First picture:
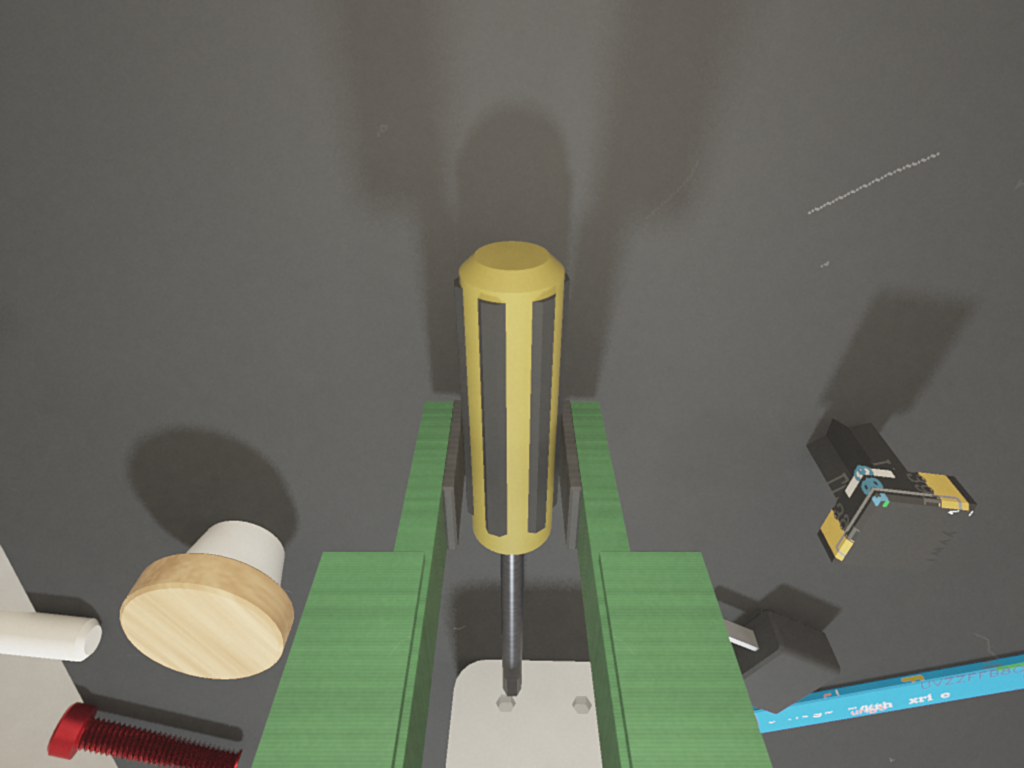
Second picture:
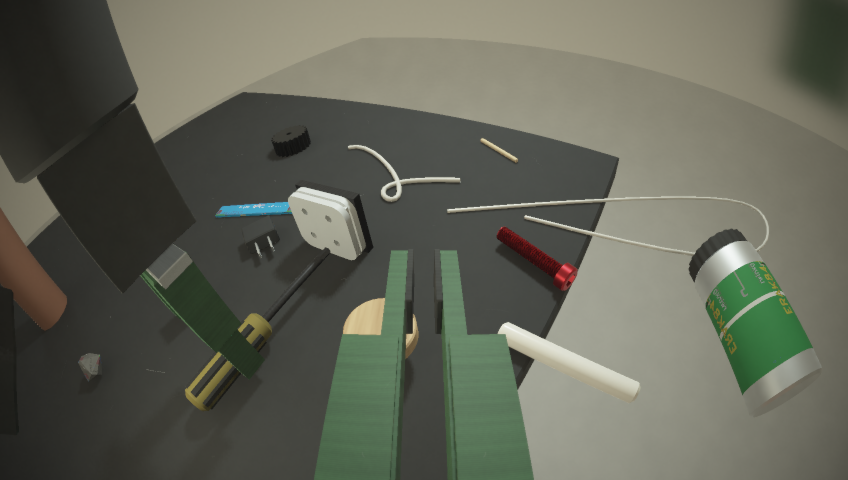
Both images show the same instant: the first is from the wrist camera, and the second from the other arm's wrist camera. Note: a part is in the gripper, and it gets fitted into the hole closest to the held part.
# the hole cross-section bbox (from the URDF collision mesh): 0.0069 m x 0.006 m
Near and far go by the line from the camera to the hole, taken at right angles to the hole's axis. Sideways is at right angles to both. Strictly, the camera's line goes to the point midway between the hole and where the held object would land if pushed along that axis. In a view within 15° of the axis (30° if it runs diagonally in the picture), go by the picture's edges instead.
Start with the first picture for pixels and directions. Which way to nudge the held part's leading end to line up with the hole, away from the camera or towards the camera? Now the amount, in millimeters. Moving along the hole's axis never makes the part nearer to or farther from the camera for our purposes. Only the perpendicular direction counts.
away, 0.1 mm
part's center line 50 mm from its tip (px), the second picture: (286,295)
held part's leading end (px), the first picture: (512,688)
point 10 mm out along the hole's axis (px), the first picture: (505,686)
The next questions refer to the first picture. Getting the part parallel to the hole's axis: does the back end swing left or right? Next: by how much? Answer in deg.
0 degrees
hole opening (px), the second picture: (336,243)
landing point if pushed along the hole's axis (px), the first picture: (512,703)
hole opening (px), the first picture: (505,703)
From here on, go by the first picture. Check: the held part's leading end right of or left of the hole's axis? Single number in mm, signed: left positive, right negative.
-2.1
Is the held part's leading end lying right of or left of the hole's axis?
right
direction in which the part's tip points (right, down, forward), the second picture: [0.47, -0.63, 0.61]
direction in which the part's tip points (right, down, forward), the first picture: [0.00, 0.83, 0.56]
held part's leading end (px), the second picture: (328,249)
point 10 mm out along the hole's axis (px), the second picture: (329,251)
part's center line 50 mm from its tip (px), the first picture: (512,592)
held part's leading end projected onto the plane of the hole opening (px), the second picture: (334,242)
